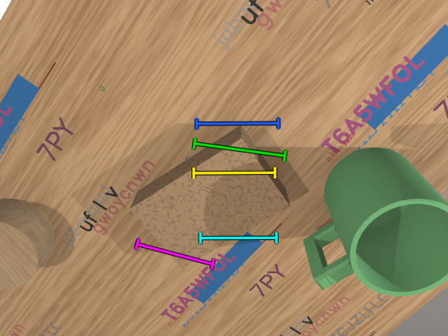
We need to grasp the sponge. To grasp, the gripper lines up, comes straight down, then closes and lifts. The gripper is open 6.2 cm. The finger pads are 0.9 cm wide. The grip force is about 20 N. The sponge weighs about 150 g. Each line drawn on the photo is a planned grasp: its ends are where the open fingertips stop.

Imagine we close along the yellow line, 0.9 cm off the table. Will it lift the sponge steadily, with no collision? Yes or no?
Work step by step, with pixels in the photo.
Open fingertips: (193, 173) and (275, 172)
Way in: a finger hits the sponge at (191, 188).
Answer: No
